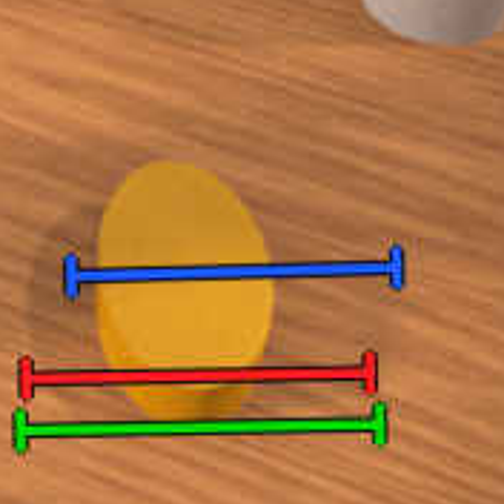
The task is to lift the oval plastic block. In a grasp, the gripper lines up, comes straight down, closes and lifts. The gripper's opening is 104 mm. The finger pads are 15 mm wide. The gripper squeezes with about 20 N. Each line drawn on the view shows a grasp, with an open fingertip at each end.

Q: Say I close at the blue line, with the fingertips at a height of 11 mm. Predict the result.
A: It's held firmly, and lifts cleanly.
